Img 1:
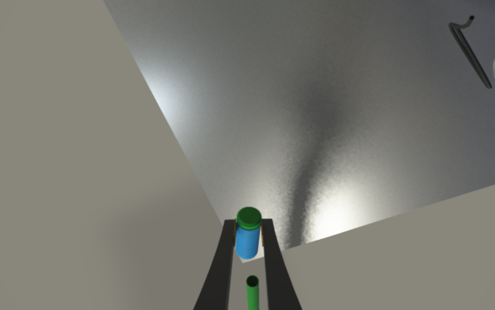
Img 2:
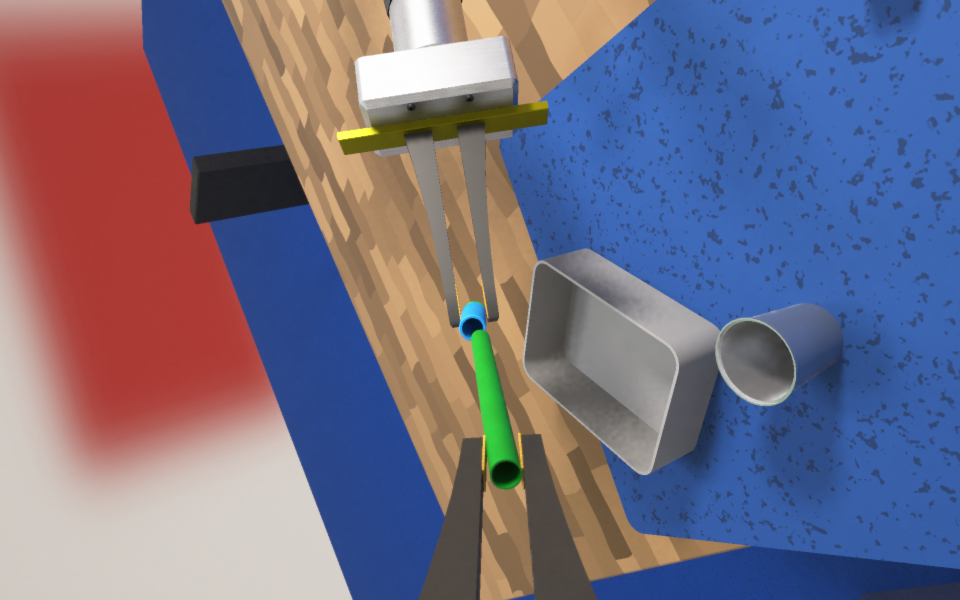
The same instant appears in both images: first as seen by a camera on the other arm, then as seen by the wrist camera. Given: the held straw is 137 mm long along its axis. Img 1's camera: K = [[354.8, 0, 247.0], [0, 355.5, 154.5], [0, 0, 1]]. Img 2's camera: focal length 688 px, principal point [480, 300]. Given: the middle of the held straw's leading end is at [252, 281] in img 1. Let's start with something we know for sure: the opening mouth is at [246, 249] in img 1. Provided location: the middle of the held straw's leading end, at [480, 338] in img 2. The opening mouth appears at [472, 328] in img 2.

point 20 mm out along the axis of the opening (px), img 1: [245, 265]
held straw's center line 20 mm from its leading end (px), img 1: [253, 293]
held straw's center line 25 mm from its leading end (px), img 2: [483, 354]
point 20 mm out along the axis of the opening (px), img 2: [471, 338]
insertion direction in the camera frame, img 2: [0.02, -0.20, 0.98]
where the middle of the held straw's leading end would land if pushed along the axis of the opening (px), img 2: [481, 320]
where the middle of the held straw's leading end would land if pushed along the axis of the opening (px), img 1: [255, 254]

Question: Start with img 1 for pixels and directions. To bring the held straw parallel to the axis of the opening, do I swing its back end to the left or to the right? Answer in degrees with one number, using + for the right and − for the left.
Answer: -3.9

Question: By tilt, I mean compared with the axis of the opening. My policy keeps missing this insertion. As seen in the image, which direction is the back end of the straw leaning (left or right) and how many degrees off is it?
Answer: Right, 3.9 degrees

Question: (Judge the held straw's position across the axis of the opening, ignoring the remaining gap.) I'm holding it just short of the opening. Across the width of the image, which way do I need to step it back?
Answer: To the left.

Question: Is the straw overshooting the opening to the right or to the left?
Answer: right

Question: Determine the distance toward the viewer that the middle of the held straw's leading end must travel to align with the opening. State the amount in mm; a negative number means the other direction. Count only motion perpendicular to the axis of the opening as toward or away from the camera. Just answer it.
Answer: -3

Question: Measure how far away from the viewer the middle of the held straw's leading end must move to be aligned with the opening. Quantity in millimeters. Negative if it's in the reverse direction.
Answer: 3
